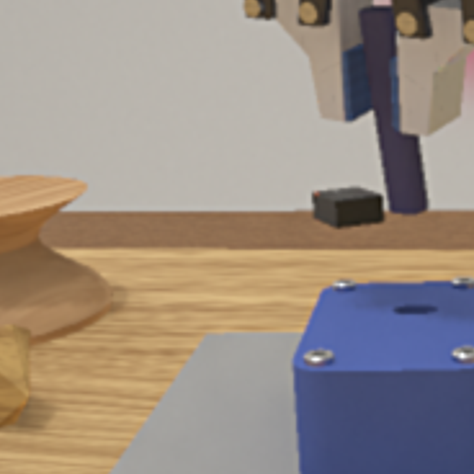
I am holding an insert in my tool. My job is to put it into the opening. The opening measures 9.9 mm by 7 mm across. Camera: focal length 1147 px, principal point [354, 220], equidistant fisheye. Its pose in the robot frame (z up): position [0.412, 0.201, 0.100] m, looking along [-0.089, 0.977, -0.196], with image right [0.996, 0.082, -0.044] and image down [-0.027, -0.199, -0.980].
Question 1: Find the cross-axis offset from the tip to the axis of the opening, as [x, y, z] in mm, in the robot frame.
[1.0, -8.2, 0.0]
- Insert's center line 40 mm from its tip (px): [382, 34]
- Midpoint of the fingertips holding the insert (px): [390, 116]

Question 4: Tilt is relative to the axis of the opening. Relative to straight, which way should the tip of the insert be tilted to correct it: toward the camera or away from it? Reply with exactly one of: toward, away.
toward
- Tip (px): [409, 209]
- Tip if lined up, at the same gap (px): [412, 216]

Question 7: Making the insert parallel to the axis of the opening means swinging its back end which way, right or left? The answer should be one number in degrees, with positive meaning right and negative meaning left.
6
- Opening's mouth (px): [415, 309]

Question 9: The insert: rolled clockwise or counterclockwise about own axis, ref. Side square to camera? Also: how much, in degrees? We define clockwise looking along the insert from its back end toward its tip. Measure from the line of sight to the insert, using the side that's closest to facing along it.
Can't tell exactly from this view: somewhere between 48° clockwise and 19° clockwise. I'd look again from closer, or from another side.

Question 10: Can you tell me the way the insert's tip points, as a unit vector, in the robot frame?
[0.10, 0.18, -0.98]

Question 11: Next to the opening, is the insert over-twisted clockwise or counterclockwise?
clockwise

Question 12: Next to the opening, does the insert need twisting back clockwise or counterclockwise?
counterclockwise
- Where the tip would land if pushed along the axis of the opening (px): [412, 299]

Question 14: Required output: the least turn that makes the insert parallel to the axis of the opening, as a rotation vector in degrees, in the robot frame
[-11, 5, 0]
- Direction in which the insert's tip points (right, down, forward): [0.15, 0.92, 0.36]

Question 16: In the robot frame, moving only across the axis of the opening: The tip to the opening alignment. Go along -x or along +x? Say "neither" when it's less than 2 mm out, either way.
neither

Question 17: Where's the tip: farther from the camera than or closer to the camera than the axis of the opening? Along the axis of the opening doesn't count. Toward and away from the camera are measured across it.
Farther

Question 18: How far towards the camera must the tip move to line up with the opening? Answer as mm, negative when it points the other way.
8.3
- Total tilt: 12°
